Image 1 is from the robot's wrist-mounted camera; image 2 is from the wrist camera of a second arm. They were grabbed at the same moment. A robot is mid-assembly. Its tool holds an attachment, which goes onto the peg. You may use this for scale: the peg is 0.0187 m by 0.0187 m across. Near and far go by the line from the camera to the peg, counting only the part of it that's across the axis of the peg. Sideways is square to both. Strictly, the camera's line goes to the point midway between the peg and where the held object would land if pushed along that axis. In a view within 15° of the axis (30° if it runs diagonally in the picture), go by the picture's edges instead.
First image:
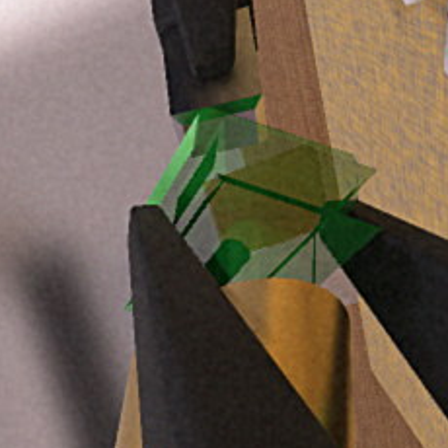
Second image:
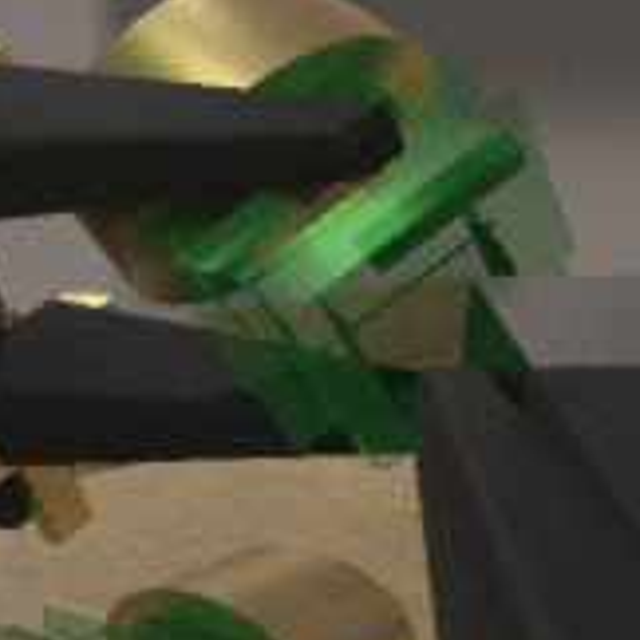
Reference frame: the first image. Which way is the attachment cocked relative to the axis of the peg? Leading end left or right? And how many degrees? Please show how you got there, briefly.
Leading end at (241, 184)
20 mm back along its center line: (235, 258)
If it were straight, that would be at (255, 276)
The difference has a component of 17.7 px left
At about 5.65 px/mm, that's 17.7 / 5.65 = 3.1 mm
Its rear end leans asin(3.1 / 20) = 9° that way, so its leading end points right
Answer: right, 9°
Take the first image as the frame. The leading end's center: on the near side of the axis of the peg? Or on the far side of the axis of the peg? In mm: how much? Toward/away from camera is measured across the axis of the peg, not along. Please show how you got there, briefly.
The first image: leading end at (241, 184), peg at (221, 135)
The second image: leading end at (446, 323), peg at (547, 355)
Let g be the gap along the axis, d the offset away from the first image's camera, and s the offset to the right in the first image
s ≈ 2.6 mm
In the first image it looks 10.6 mm out along the axis: 0.86 g + 0.5 d = 10.6
In the second image it looks 9.5 mm out along the axis: 0.48 g - 0.53 d - 0.7 s = 9.5
Solving: g = 16.2 mm, d = -6.7 mm
Answer: near side, 6.7 mm
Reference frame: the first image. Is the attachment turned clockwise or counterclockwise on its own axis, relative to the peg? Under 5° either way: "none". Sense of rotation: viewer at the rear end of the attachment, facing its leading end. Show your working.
Across its leading end, its midline runs from (170, 160) to (313, 208)
Matched to the peg, that would run from (165, 190) to (326, 177)
So it's rolled about 32° clockwise
Answer: clockwise
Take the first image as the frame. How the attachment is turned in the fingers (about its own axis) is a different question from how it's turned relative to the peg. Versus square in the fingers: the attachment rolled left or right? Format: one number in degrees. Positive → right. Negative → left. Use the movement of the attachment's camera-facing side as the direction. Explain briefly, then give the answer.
Across its leading end, its midline runs from (170, 160) to (313, 208)
Square in the fingers, that would run from (165, 172) to (321, 196)
So it's rolled about 13° right
Answer: 13
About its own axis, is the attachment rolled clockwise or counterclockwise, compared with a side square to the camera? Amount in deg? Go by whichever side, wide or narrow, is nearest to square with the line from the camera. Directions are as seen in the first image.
clockwise, 24°
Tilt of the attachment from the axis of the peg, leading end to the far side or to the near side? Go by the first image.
far side
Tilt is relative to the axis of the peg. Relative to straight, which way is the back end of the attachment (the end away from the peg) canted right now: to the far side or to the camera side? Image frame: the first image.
Camera side
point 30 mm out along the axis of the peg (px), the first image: (239, 260)
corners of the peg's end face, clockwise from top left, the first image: (182, 126), (254, 109), (259, 143), (192, 157)
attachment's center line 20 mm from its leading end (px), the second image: (360, 248)
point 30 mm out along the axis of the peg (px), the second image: (479, 260)
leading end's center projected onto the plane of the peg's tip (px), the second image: (479, 380)
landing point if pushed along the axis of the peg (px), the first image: (231, 116)
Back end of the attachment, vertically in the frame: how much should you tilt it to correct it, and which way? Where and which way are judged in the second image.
8°, down
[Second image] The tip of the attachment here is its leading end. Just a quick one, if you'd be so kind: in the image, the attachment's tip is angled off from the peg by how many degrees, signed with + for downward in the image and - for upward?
+8°
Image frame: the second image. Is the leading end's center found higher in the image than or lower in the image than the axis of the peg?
lower
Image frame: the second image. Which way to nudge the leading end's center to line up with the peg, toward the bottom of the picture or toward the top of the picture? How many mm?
up, 3.0 mm
